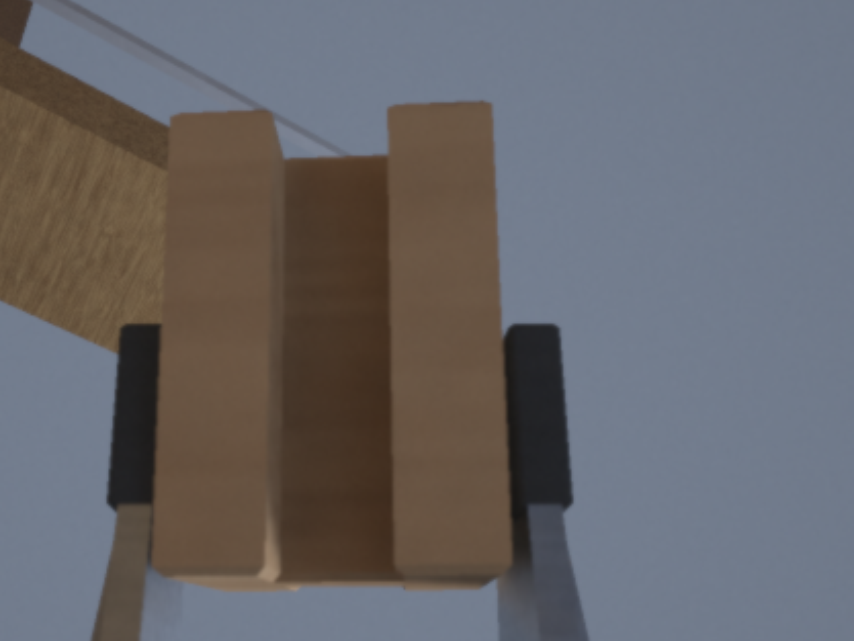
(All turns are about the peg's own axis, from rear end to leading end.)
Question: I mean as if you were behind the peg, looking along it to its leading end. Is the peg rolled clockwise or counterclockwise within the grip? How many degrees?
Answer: 4 degrees counterclockwise

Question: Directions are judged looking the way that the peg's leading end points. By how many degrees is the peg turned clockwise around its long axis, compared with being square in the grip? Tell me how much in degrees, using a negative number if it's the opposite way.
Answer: -4

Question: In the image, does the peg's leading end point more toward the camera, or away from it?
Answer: away

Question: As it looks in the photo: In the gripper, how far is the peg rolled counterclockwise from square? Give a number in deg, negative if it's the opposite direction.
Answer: 4
